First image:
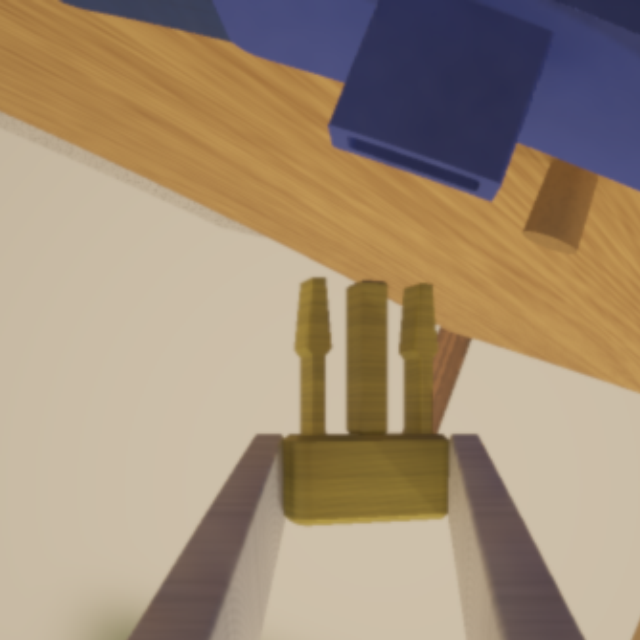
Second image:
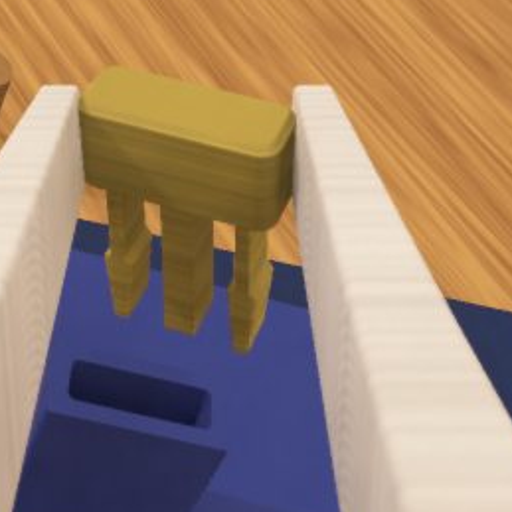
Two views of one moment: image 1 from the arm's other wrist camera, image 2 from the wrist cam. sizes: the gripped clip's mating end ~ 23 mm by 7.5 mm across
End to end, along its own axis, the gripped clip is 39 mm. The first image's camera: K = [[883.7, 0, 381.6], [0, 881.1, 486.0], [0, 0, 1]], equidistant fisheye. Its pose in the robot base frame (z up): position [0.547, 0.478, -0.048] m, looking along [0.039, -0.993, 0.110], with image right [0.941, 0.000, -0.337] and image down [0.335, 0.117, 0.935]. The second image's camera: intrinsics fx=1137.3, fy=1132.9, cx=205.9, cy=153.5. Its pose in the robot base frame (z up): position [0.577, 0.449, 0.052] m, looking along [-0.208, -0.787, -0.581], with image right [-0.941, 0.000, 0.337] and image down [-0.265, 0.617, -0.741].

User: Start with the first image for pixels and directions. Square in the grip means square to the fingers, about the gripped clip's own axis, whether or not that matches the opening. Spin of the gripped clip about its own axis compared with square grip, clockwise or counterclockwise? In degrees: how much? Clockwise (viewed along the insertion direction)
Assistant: 21.8° clockwise
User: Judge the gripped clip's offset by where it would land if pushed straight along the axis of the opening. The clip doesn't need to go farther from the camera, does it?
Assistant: Yes, it does.
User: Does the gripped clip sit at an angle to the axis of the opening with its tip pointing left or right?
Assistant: left
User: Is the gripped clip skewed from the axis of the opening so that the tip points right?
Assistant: no
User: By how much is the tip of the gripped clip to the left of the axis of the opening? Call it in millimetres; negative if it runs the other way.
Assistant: 0
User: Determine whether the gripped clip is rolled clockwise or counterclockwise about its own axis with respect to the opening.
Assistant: clockwise
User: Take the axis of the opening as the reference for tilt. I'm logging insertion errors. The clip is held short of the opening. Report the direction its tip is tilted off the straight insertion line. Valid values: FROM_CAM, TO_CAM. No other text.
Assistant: FROM_CAM
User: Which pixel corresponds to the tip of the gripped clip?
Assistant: (366, 283)
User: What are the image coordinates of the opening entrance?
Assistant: (413, 163)
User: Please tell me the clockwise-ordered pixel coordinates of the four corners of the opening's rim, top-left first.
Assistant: (346, 135), (481, 181), (476, 192), (348, 147)
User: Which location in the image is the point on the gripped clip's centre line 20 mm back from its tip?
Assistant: (366, 404)
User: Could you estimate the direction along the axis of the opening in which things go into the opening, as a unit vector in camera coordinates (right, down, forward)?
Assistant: [0.34, -0.93, -0.11]
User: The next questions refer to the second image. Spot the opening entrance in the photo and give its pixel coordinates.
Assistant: (141, 394)
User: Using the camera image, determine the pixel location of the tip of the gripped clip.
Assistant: (189, 315)
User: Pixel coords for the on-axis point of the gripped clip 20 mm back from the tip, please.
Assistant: (187, 215)
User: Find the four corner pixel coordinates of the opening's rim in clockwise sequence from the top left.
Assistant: (72, 358), (211, 390), (211, 431), (67, 398)
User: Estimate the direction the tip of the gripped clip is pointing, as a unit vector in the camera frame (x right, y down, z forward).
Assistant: [0.00, 0.77, 0.64]
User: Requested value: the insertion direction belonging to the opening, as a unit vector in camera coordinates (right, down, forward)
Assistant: [-0.34, 0.74, 0.58]
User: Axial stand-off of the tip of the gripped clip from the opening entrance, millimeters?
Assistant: 23 mm
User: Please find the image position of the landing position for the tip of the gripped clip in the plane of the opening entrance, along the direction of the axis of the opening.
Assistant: (142, 409)
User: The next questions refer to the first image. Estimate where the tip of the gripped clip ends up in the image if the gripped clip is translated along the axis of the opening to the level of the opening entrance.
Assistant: (412, 159)
